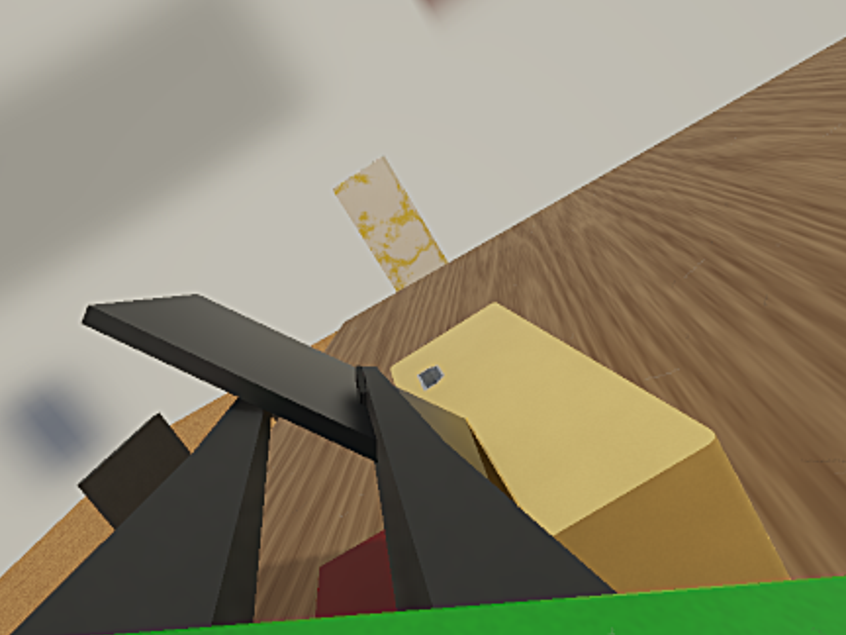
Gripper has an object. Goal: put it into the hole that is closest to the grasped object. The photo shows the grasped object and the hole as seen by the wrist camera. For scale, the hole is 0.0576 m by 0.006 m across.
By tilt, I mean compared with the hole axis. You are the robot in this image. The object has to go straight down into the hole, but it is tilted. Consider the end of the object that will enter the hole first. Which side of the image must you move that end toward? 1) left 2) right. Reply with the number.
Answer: 1
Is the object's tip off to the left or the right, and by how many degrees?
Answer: The right, 32.3°
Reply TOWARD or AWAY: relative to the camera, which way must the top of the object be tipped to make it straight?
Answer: TOWARD
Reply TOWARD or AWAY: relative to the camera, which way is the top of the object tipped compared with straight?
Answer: AWAY
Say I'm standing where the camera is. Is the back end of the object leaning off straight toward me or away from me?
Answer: Away
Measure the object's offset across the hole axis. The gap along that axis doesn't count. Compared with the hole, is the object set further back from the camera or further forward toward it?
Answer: Further forward
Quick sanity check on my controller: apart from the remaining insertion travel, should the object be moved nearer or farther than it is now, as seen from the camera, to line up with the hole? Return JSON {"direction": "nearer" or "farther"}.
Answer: {"direction": "farther"}
